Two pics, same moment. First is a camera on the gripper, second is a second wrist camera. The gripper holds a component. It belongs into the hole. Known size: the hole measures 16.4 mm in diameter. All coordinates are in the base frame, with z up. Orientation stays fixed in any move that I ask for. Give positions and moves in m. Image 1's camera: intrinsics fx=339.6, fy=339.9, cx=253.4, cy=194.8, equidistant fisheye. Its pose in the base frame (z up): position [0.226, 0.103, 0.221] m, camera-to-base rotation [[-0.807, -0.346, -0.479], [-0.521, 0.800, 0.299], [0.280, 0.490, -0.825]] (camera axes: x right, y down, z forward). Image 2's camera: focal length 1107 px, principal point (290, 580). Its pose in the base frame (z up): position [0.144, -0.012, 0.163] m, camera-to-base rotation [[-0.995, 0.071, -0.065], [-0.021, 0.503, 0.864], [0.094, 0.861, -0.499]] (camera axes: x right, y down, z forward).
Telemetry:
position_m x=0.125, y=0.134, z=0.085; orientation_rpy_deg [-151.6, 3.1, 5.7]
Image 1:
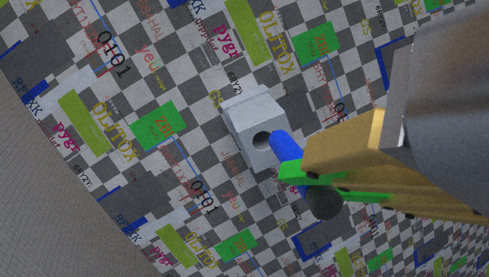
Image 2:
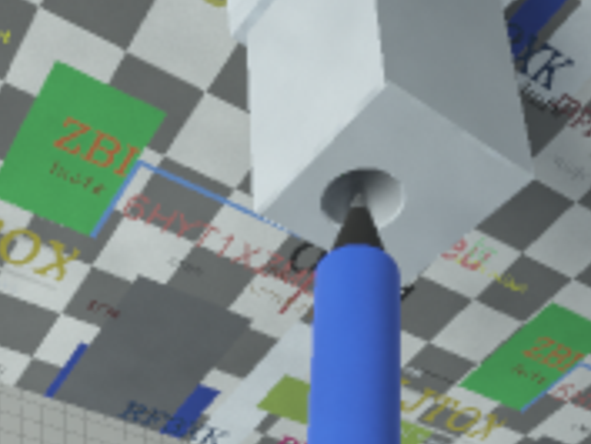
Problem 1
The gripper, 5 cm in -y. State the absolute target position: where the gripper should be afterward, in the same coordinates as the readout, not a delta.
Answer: x=0.125, y=0.084, z=0.085
